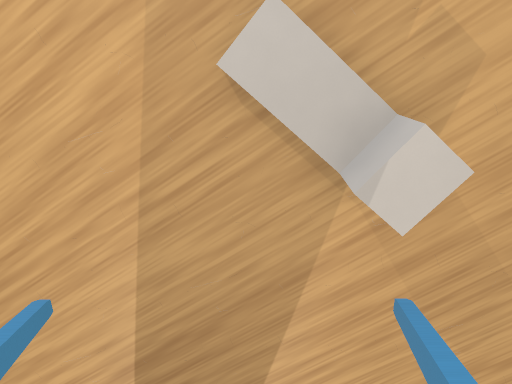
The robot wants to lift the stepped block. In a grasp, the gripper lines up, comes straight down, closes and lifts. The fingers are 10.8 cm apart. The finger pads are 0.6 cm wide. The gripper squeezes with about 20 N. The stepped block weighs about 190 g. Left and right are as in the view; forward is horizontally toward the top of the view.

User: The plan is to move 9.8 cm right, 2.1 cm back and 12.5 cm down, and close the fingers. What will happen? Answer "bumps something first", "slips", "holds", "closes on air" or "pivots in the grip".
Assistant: slips
